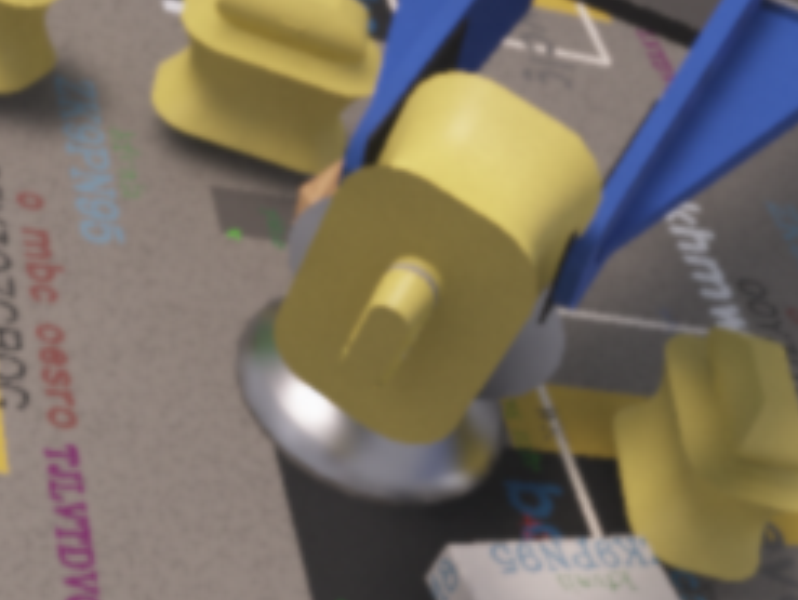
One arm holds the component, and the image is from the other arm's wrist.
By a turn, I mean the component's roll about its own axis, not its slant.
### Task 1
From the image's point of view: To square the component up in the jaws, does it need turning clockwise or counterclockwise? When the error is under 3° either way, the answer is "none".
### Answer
counterclockwise
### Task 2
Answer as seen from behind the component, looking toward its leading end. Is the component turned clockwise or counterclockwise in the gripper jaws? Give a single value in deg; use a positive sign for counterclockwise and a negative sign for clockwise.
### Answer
11
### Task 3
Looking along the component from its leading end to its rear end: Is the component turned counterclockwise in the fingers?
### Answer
no
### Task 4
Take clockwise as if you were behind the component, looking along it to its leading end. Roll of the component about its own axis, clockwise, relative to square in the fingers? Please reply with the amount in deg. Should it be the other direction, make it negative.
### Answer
-11
